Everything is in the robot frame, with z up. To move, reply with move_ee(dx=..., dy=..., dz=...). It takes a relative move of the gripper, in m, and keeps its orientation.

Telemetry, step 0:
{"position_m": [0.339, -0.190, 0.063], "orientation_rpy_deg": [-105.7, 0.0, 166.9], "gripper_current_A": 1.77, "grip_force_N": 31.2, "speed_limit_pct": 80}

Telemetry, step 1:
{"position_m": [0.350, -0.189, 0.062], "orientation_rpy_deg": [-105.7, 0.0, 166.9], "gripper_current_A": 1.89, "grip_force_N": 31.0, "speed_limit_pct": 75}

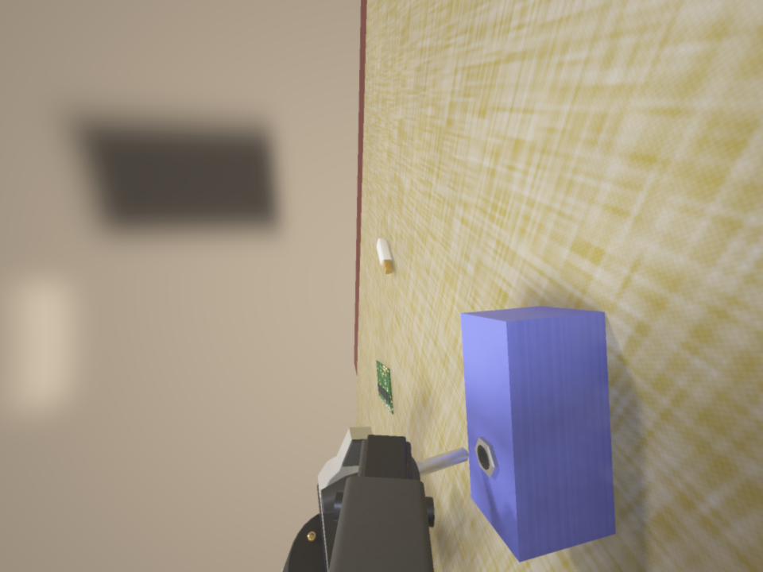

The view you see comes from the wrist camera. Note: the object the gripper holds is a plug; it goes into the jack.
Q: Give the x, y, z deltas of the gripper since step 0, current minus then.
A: [0.011, 0.001, -0.001]
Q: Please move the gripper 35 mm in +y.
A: move_ee(dx=0.000, dy=0.035, dz=0.000)
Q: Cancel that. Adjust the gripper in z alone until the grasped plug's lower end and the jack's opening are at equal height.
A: move_ee(dx=0.000, dy=0.000, dz=-0.003)
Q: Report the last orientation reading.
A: [-105.7, 0.0, 166.9]
